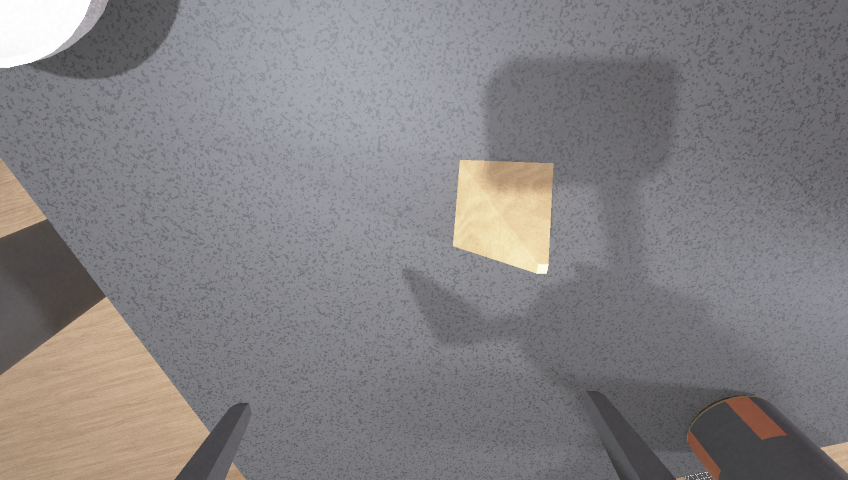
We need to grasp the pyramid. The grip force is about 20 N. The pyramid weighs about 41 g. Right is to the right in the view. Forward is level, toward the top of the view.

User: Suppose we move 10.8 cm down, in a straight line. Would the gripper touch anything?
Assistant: Yes

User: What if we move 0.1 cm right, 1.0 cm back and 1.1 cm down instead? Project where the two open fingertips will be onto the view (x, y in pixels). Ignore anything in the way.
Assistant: [276, 401] and [566, 391]

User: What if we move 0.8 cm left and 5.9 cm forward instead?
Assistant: [144, 166] and [599, 156]

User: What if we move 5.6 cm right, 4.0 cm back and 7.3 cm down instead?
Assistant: [448, 340] and [623, 334]

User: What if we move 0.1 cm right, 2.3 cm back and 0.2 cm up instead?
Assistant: [267, 477] and [577, 465]

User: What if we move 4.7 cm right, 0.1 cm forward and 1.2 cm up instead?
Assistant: [447, 444] and [819, 430]

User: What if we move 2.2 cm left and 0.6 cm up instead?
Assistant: [142, 432] and [502, 419]

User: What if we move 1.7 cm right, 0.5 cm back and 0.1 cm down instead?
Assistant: [325, 418] and [646, 407]
